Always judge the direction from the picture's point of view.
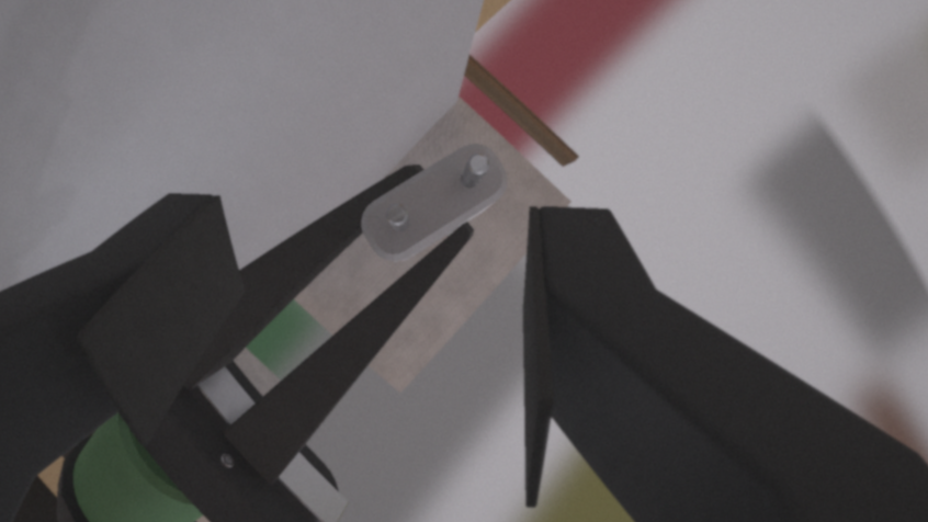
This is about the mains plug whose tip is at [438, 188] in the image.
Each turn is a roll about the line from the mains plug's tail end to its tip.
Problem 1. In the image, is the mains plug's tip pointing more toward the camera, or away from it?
toward
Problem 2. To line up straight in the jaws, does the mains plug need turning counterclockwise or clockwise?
counterclockwise
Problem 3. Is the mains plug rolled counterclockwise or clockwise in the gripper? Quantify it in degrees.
clockwise, 8°
